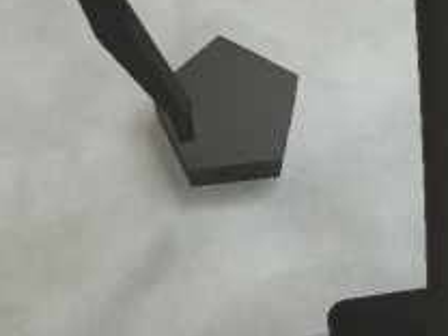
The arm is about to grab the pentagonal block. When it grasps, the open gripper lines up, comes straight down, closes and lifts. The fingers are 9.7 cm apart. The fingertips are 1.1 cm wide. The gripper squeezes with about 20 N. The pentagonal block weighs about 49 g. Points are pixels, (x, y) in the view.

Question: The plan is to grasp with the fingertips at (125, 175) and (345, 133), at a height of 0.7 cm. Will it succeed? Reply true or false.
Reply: true
